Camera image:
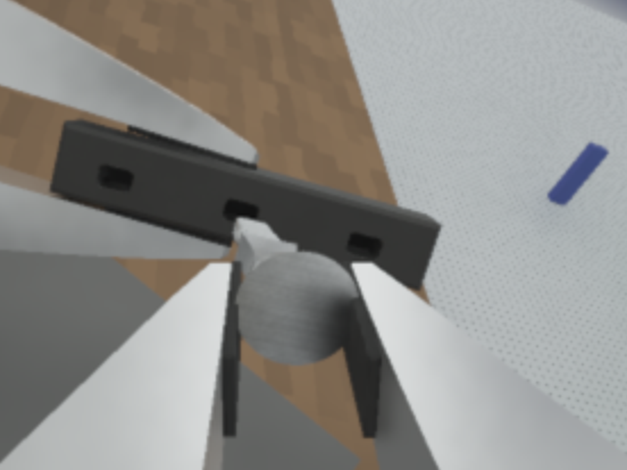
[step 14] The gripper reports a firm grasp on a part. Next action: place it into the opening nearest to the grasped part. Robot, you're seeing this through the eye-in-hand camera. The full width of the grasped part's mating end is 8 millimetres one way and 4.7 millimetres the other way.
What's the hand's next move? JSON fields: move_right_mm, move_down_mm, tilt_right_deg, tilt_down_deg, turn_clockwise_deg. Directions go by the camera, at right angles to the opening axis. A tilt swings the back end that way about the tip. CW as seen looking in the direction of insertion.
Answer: {"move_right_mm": -2.6, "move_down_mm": -2.3, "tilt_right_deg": -7, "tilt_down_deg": -1, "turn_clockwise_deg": 1}
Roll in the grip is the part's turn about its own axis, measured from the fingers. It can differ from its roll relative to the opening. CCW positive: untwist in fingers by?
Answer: +14.6°
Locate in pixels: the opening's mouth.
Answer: (240, 212)
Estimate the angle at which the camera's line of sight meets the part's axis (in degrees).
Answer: 13.1°
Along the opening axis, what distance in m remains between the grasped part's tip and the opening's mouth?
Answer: Can't tell exactly when looking along the axis: roughly 0.0070 to 0.0260 m. A side view would settle it.
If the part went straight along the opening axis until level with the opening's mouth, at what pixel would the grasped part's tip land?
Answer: (250, 221)
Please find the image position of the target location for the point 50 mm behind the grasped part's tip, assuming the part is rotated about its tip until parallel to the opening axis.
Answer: (247, 280)
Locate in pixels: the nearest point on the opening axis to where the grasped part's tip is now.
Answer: (239, 220)
